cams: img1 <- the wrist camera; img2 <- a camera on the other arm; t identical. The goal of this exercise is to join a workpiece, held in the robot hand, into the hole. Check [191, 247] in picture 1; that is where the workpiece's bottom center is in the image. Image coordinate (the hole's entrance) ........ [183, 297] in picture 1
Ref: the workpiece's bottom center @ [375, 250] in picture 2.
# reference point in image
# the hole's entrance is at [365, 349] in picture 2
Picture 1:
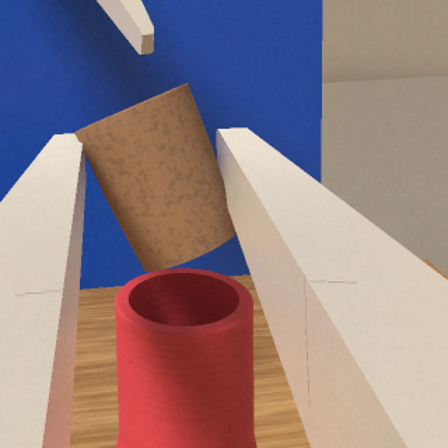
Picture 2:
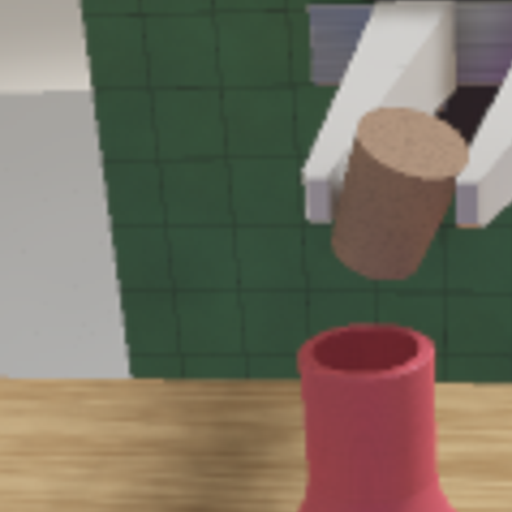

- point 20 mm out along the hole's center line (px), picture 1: [181, 188]
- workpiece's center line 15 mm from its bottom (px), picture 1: [153, 159]
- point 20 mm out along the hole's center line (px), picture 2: [360, 242]
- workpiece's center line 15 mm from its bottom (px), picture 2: [398, 183]
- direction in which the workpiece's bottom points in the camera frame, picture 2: [-0.24, 0.67, 0.70]
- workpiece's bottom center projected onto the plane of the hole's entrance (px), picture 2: [379, 323]
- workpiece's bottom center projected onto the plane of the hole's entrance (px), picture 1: [192, 332]
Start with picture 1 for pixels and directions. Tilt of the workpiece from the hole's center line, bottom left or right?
right
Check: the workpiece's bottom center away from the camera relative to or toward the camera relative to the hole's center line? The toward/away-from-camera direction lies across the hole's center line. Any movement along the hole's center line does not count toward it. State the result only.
toward
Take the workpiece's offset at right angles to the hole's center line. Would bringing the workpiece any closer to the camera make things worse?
Yes
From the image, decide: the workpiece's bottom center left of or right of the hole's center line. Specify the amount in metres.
0.0014 m right
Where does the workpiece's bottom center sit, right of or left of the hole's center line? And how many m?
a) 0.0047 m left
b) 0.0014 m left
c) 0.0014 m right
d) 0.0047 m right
c
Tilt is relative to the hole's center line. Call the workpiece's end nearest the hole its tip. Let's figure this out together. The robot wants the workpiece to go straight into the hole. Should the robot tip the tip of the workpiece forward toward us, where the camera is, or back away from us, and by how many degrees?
Back away from us, 12 degrees.
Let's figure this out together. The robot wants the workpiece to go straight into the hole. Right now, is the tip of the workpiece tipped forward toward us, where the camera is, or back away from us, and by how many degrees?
Forward toward us, 12 degrees.
